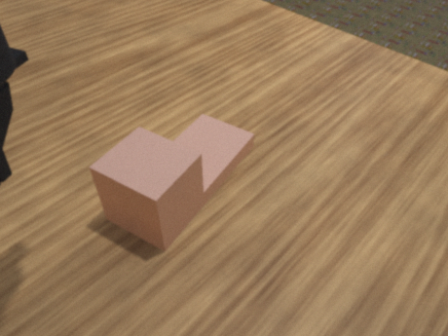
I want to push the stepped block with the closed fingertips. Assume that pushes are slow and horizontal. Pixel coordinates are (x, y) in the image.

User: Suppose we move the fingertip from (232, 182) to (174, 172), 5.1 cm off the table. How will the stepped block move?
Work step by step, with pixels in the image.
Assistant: In the image, it goes mostly left.
The center of mass is at (169, 176). Projected to the push's height, it's at (166, 150).
The push's line passes below the center of mass.
Pushing left, below the center of mass, turns it clockwise.
Answer: It slides, and turns clockwise by about 10° (seen from above).
